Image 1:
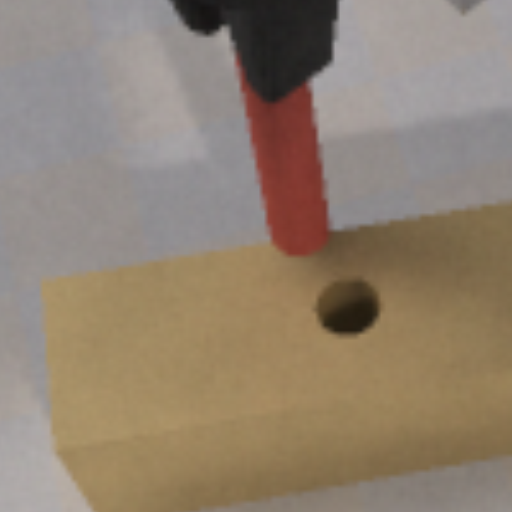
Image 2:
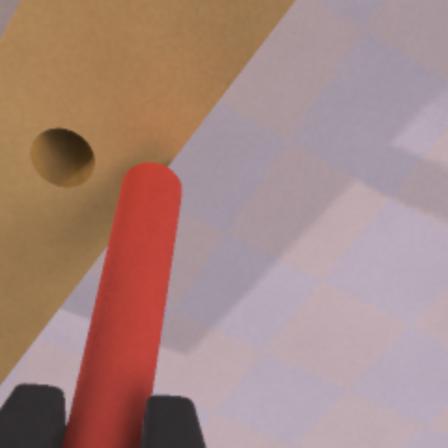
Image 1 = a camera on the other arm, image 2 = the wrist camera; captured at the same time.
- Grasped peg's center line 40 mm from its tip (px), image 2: (115, 384)
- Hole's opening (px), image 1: (348, 306)
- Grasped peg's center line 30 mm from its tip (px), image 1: (280, 111)
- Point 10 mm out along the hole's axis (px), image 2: (51, 194)
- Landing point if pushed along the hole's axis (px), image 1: (302, 239)

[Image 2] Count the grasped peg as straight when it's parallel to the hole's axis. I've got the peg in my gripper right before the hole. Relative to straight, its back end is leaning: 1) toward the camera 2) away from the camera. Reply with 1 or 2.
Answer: 2

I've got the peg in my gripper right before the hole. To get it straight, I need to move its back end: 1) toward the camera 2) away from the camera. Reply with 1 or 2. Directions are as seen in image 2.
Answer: 1
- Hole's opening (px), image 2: (62, 158)
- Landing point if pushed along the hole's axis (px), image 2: (153, 179)
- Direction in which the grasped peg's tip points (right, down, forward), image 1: [-0.04, 0.45, 0.89]
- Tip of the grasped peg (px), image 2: (152, 189)
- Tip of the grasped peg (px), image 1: (299, 230)
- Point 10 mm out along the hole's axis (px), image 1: (339, 273)
